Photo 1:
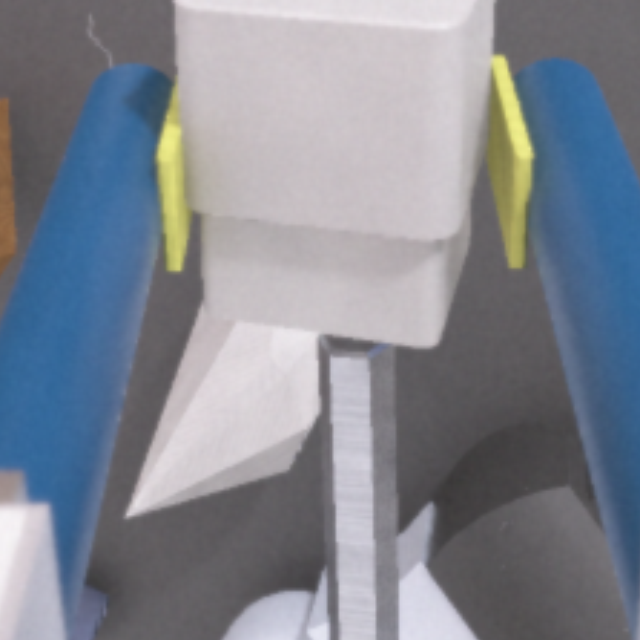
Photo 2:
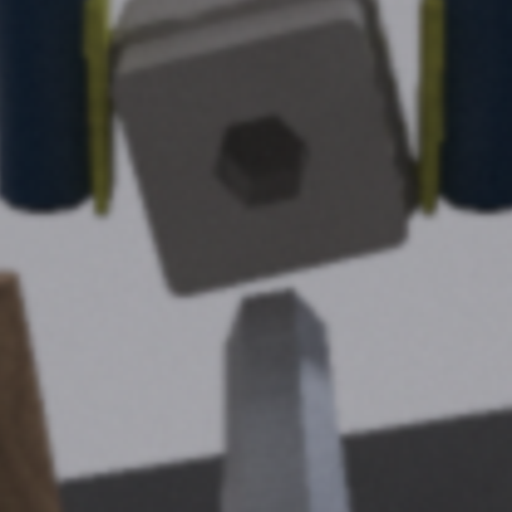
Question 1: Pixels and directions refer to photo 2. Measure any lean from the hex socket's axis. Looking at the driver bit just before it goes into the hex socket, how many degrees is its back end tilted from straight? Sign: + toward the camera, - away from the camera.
+2°
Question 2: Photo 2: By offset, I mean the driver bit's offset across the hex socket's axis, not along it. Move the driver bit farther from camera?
No
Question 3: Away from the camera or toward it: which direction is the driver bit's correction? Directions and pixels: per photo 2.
Toward the camera.
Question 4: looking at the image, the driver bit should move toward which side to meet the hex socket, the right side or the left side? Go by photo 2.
the left side
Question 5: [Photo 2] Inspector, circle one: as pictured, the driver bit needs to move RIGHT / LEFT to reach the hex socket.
Left
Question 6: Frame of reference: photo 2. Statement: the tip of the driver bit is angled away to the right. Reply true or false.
false
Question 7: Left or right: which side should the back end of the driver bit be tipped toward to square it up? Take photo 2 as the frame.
Left
